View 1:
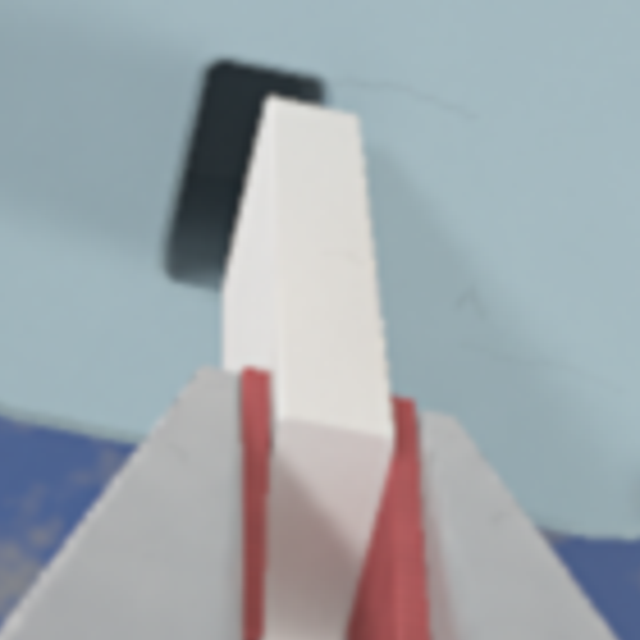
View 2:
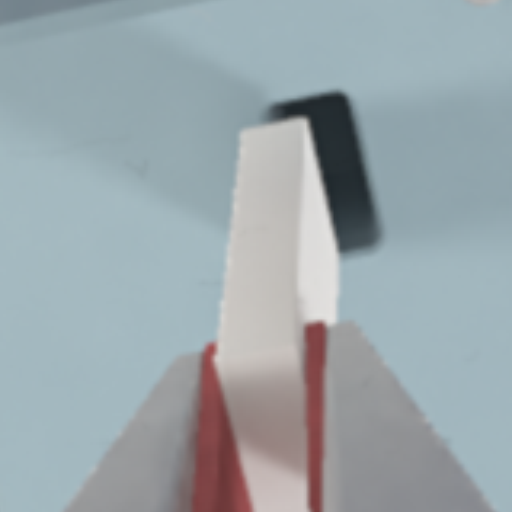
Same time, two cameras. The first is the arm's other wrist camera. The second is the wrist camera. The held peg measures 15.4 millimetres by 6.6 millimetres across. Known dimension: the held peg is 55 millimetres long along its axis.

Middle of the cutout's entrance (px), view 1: (242, 184)
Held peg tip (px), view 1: (290, 207)
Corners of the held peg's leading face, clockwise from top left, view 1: (268, 98), (359, 116), (311, 313), (222, 296)
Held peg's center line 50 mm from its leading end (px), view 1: (305, 510)
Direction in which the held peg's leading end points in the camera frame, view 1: [-0.01, -0.39, 0.92]
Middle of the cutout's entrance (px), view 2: (323, 178)
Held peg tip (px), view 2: (290, 194)
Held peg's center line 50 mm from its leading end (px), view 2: (278, 410)
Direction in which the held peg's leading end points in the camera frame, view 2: [0.03, -0.41, 0.91]
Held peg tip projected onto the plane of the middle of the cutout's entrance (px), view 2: (290, 185)
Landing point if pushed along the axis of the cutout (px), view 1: (290, 194)

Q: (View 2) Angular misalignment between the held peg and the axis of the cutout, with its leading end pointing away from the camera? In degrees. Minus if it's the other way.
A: 0

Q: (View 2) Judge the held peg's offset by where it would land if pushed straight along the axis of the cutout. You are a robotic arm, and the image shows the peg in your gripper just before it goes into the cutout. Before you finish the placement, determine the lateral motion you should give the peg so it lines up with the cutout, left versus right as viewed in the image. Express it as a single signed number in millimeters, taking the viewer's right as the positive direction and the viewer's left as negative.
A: +3 mm

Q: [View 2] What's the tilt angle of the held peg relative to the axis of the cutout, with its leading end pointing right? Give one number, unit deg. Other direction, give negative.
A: 1
